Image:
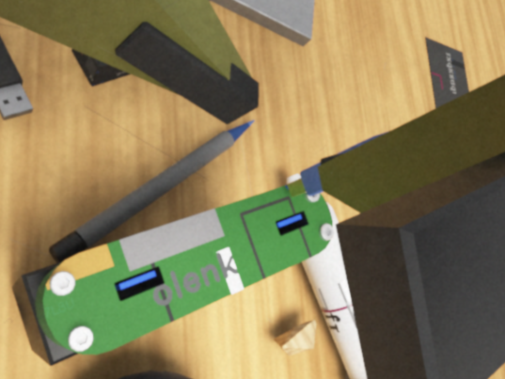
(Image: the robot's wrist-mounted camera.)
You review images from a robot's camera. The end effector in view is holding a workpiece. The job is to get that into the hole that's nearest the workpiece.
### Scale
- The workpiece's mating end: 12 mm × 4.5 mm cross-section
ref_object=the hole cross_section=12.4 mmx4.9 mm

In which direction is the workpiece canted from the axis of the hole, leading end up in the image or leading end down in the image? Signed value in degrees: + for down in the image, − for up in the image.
-1

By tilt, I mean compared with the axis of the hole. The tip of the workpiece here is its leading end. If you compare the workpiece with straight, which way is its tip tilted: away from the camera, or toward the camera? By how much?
Away from the camera, 12 degrees

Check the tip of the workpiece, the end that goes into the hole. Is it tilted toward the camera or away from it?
Away from it

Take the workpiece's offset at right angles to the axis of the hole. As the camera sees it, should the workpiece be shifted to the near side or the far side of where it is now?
the near side

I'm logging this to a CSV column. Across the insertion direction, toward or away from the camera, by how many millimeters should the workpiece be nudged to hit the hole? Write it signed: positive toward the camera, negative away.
7.6

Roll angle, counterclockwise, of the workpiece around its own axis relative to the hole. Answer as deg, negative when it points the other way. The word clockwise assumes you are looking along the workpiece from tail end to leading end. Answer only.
0
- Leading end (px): (304, 185)
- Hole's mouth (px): (292, 223)
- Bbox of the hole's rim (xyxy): [274, 210, 309, 236]
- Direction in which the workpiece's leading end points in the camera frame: [-0.29, 0.17, 0.94]
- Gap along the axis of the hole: 3.0 mm
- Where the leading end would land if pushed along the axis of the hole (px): (299, 187)
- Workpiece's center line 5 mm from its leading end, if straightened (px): (314, 181)
